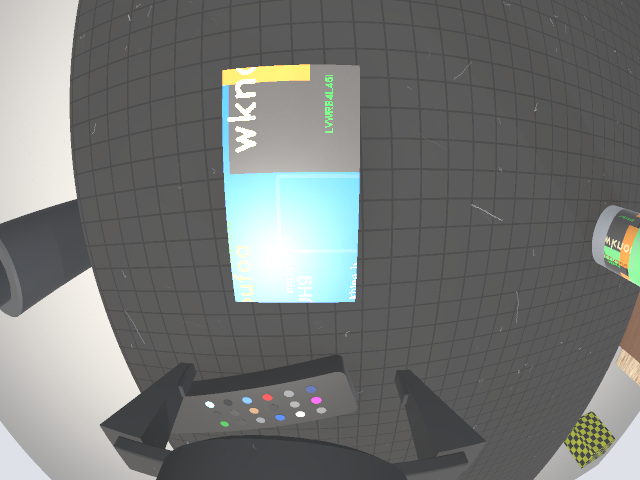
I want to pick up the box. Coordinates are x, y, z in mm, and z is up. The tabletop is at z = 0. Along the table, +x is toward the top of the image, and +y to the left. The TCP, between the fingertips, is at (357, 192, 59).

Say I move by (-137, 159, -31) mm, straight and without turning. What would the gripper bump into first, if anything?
Nothing

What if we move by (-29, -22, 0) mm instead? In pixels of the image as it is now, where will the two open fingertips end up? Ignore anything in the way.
(246, 410) and (426, 407)

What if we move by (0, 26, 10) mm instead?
(143, 374) and (343, 393)
